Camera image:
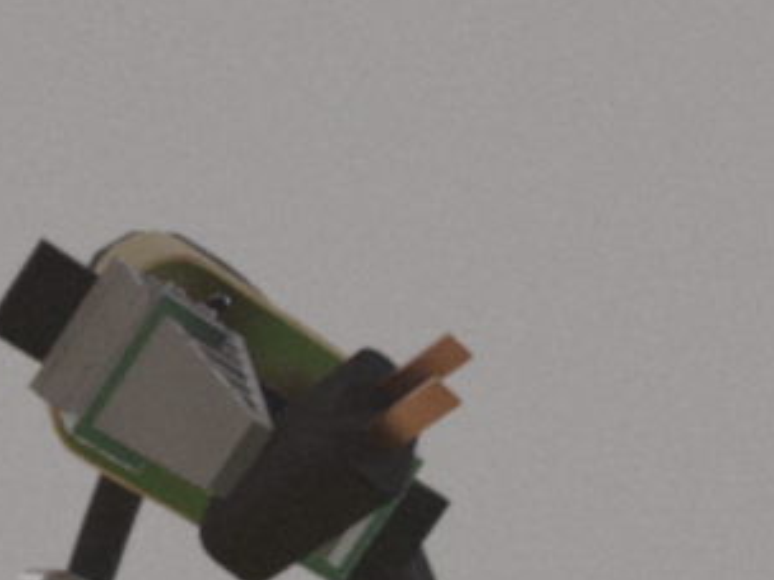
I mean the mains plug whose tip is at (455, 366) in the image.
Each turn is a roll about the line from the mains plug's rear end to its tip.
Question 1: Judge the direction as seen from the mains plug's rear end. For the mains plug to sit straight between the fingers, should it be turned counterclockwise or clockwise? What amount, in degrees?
10° clockwise
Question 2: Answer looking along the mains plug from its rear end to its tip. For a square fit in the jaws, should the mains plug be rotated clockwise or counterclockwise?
Clockwise
